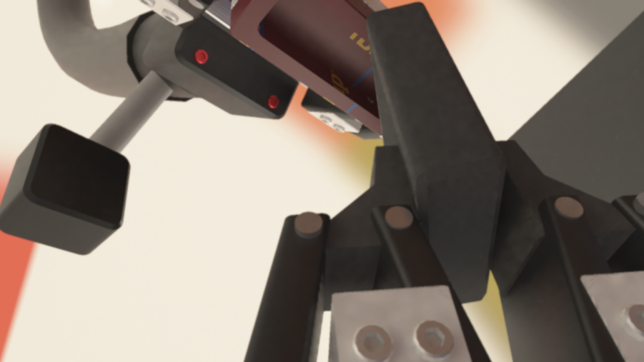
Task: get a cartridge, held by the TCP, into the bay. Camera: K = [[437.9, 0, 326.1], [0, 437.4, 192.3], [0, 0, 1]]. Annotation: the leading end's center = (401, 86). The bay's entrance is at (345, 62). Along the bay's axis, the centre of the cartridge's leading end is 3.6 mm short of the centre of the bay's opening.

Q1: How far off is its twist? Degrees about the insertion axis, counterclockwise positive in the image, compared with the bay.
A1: -36.0
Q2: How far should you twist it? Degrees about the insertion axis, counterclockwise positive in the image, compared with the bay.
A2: +36.0
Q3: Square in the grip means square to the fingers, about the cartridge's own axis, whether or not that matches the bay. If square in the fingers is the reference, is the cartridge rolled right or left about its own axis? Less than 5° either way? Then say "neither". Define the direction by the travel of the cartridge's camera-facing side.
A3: left
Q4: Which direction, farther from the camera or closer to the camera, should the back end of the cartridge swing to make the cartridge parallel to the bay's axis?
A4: farther
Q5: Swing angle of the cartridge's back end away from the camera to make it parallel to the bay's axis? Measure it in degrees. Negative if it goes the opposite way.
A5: 2.8
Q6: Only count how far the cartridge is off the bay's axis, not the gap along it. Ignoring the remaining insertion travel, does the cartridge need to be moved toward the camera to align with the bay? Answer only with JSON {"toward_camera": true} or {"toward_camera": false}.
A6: {"toward_camera": true}
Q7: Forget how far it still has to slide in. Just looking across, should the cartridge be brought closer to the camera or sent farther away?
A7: closer
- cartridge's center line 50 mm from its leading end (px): (449, 225)
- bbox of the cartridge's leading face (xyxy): [370, 4, 424, 147]
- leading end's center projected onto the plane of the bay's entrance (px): (398, 78)
